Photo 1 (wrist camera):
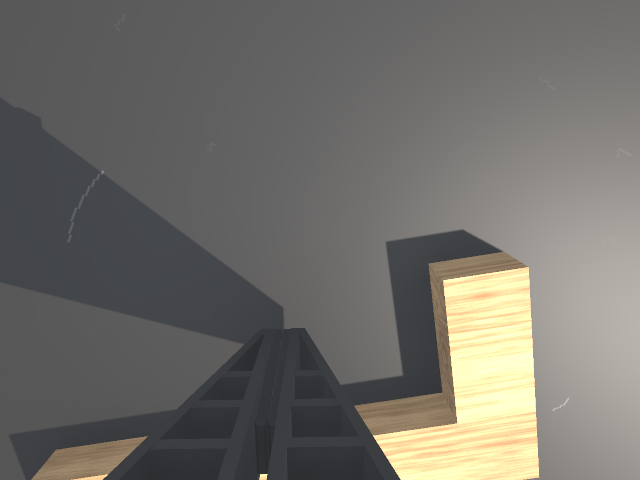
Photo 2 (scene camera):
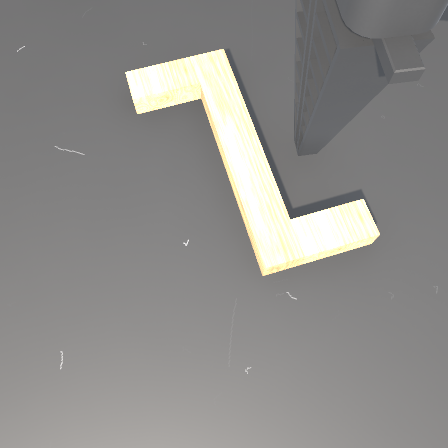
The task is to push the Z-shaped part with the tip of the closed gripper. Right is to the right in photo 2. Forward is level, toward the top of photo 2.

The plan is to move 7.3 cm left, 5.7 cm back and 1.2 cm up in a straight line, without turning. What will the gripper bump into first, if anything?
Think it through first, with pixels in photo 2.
Path of the gripper's tip: [305, 146] to [178, 226]
Height above the table: 0.7 cm to 1.9 cm
After 2.2 cm, a finger hits the Z-shaped part at [271, 171].
Answer: The Z-shaped part
